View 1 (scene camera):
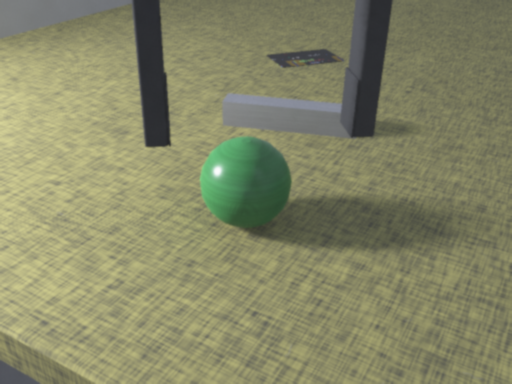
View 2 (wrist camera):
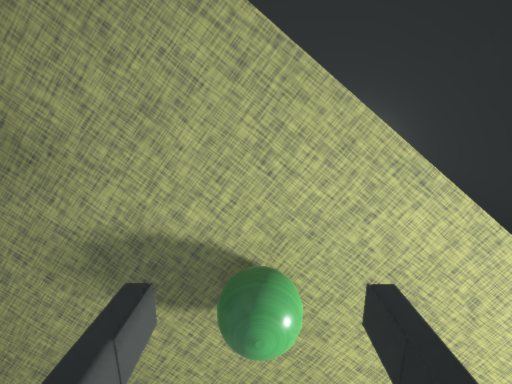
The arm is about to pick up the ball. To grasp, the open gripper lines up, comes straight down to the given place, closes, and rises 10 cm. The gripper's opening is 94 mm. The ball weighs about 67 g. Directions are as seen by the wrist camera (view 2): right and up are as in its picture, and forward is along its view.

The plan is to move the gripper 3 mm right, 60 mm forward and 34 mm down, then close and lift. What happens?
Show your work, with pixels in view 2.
Open fingertips: (192, 316) and (332, 317)
Their height above the table: 37 mm
Way in: clear.
The fingers overlap it by 22 mm from their tips.
Width at the pads: 56 mm
Once gripped, the pads press on it about 10° from head-on.
Weight: about 67 g
Center of mass: (259, 310), 1 mm horizontally from the middle of where it's gripped
The pads can hold that.
Answer: It's held firmly, and lifts cleanly.

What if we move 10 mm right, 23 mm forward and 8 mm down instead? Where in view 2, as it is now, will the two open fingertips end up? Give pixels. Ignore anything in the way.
(188, 301) and (364, 301)

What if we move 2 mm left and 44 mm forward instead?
(179, 272) and (332, 273)
